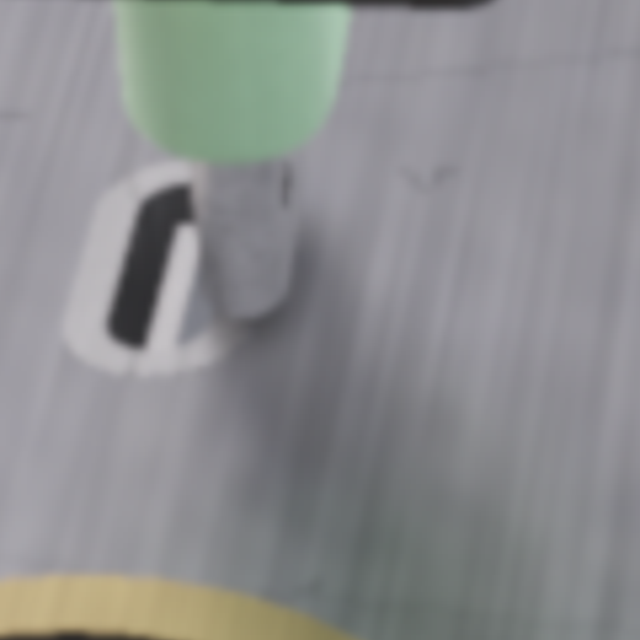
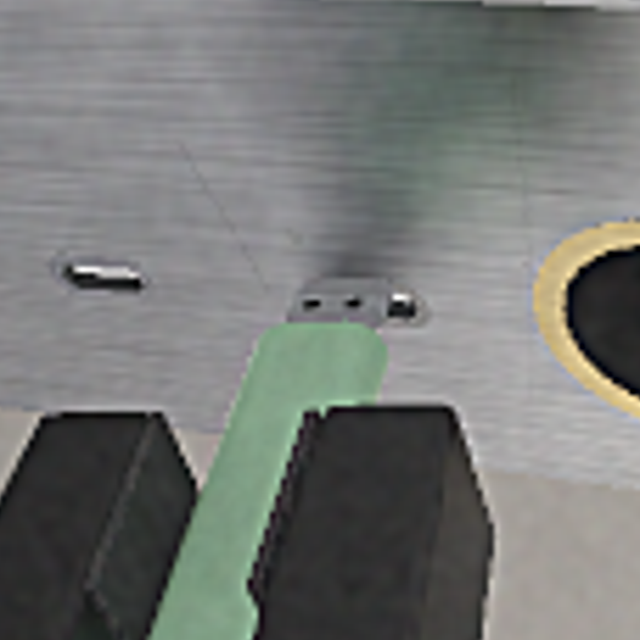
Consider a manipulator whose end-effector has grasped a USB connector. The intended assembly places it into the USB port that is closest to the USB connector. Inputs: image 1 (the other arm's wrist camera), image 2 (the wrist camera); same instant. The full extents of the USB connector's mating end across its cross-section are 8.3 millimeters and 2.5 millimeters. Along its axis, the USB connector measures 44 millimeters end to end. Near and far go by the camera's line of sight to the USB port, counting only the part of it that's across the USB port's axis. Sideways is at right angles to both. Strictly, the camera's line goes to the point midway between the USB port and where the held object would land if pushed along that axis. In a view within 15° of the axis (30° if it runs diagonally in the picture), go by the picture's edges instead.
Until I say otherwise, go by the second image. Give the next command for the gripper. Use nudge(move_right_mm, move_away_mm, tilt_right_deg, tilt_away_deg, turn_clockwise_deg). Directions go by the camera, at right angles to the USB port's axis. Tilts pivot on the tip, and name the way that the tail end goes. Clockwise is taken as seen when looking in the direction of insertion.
nudge(2.2, 1.4, -6, 8, 0)
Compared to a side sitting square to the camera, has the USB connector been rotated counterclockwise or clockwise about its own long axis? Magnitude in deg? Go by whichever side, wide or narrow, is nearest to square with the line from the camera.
30° counterclockwise
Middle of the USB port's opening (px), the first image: [173, 265]
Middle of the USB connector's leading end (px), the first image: [257, 224]
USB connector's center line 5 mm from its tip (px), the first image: [247, 94]
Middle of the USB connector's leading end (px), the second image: [346, 287]
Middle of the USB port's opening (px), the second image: [368, 302]
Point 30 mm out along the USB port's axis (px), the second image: [220, 597]
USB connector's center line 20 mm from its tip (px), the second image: [281, 470]
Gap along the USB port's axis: 1 mm
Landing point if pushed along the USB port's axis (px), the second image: [350, 280]
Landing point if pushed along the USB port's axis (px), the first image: [259, 247]
